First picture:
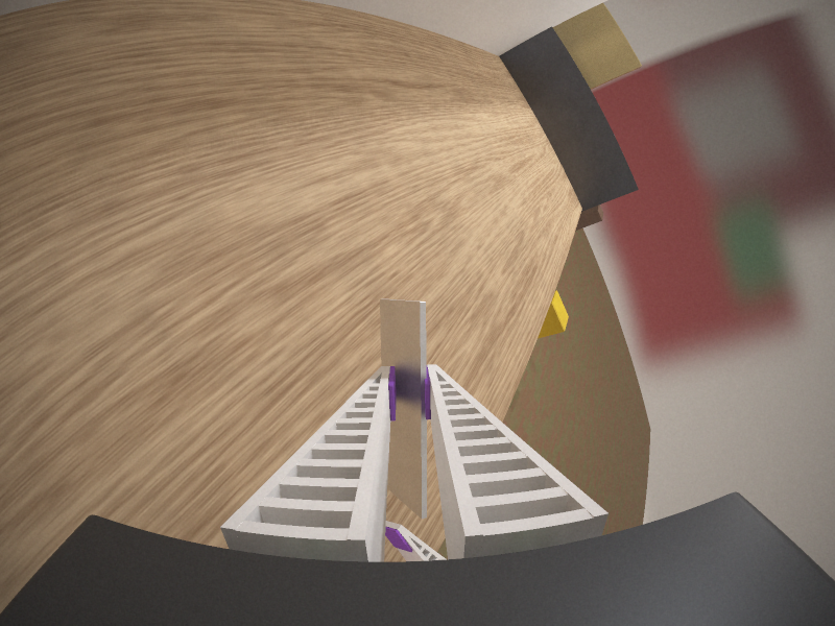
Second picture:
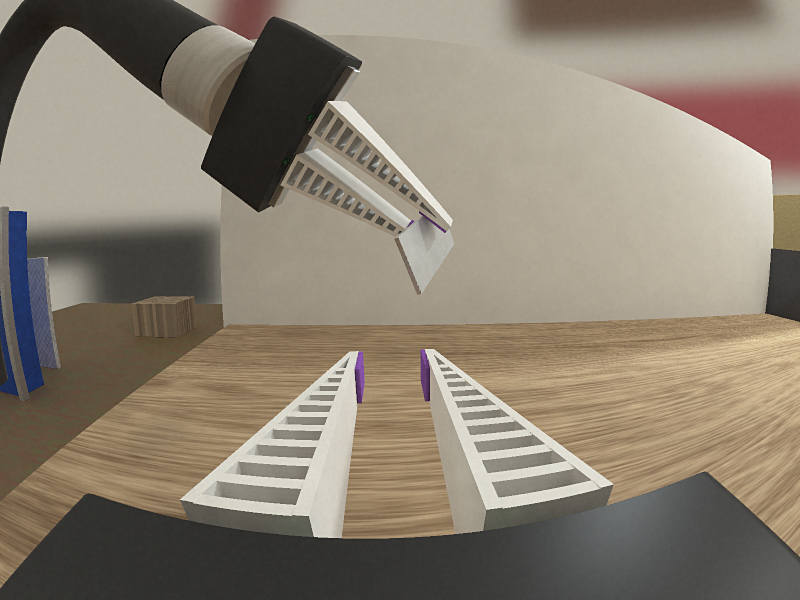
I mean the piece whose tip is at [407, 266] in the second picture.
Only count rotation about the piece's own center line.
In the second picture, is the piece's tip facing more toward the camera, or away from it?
toward

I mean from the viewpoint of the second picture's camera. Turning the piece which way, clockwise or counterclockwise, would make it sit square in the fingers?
counterclockwise
